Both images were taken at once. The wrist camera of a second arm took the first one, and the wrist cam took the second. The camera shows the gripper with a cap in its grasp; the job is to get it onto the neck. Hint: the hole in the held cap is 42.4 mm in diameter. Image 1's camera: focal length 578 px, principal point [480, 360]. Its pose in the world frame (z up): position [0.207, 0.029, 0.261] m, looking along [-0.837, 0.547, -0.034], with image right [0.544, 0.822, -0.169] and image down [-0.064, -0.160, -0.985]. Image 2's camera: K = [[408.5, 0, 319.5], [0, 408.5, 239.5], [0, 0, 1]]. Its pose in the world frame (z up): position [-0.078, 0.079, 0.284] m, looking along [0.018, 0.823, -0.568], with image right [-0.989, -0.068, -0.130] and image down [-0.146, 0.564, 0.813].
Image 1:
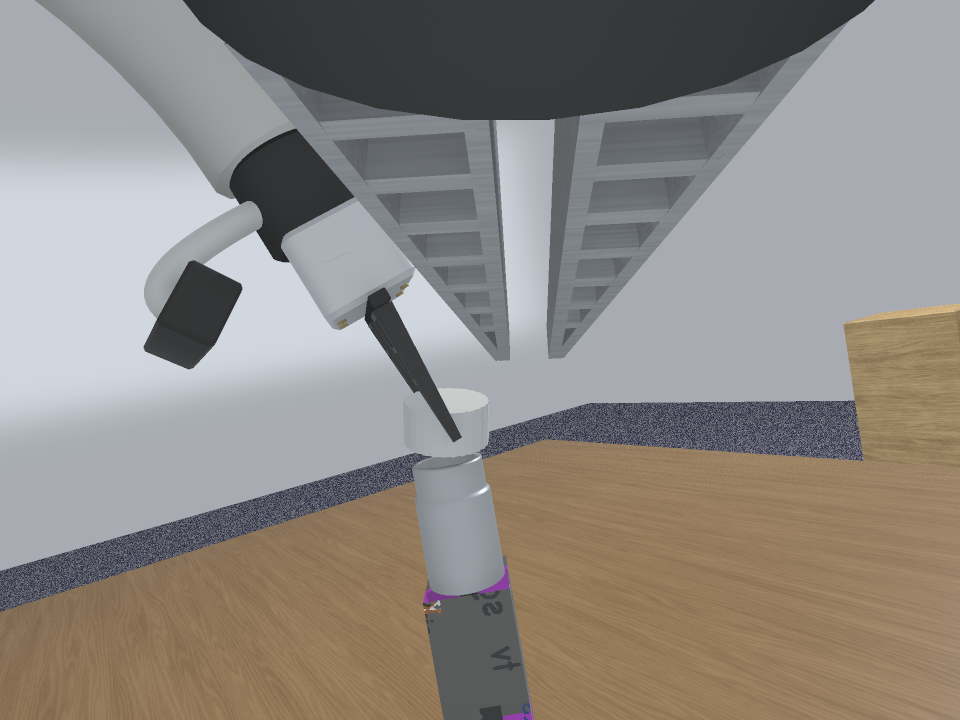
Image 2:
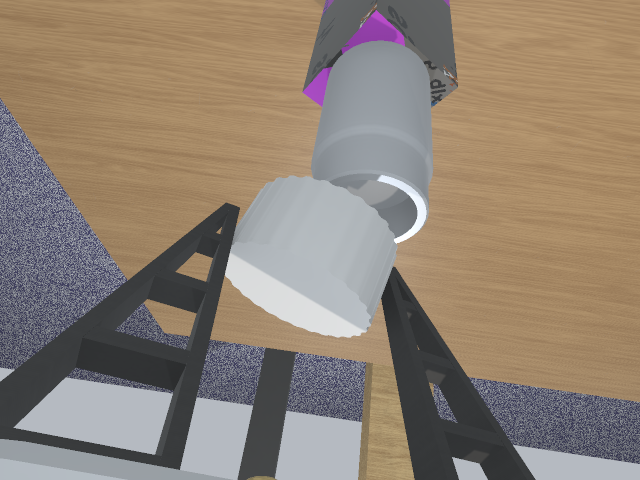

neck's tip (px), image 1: [446, 460]
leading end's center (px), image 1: [446, 440]
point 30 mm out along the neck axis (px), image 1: [438, 410]
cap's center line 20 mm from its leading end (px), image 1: [446, 406]
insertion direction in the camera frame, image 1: [0.17, 0.98, 0.03]
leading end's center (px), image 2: [324, 231]
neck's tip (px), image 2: [367, 214]
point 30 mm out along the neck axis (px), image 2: [360, 291]
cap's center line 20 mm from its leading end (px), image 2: [298, 283]
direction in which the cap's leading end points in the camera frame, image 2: [0.39, -0.76, 0.51]
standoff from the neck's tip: 13.6 mm
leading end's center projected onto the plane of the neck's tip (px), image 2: [329, 198]
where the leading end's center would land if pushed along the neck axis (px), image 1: [450, 464]

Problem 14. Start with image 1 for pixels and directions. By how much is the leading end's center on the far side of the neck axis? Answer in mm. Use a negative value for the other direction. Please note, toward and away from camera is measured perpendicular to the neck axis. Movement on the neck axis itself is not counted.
-14.4

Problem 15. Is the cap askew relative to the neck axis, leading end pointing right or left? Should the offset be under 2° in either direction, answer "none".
left

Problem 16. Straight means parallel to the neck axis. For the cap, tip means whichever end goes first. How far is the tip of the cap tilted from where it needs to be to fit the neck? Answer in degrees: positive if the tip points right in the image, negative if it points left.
-9°

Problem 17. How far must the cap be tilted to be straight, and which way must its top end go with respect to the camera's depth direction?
13 degrees, top end away from the camera

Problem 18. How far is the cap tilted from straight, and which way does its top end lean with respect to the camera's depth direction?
13 degrees, top end toward the camera
